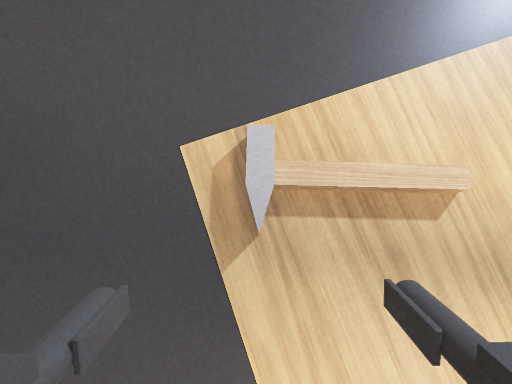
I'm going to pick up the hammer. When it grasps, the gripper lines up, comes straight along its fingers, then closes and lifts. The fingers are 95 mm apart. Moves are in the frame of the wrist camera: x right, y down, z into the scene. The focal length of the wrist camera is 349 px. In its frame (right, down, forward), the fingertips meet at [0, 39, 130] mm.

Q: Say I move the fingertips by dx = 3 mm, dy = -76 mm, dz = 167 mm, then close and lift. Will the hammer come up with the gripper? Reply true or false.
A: true

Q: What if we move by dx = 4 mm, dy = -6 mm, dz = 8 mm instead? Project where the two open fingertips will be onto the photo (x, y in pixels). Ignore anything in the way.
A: [145, 277] and [384, 271]

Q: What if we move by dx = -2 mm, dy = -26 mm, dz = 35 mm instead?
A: [151, 220] and [352, 215]

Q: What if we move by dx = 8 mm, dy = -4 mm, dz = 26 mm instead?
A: [167, 270] and [379, 265]

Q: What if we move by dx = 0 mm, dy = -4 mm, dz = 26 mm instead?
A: [150, 271] and [362, 266]

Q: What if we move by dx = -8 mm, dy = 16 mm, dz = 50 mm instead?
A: [148, 299] and [331, 294]

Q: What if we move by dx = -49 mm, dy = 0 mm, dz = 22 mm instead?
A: [34, 283] and [252, 277]

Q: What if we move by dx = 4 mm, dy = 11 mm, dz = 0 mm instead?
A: [138, 327] and [393, 321]

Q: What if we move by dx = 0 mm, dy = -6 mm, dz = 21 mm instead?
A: [147, 269] and [365, 264]
